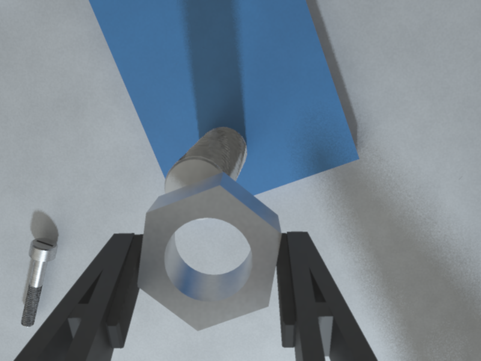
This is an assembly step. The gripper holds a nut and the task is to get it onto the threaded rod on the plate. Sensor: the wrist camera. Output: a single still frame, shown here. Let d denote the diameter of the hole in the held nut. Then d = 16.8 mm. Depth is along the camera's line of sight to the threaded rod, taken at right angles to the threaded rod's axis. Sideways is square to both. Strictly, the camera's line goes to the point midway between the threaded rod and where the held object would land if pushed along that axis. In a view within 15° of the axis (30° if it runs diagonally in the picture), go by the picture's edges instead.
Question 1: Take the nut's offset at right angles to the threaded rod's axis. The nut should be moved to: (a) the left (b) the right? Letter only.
a
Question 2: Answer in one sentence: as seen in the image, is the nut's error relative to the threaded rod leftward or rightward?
Its error is rightward.
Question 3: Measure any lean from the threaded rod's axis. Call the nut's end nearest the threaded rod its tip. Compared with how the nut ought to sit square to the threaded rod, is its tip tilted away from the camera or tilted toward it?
Away from the camera
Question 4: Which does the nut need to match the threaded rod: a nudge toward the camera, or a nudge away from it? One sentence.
It needs a nudge toward the camera.
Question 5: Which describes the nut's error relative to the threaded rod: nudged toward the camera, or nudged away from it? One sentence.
It's nudged away from the camera.
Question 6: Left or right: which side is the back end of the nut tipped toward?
Right
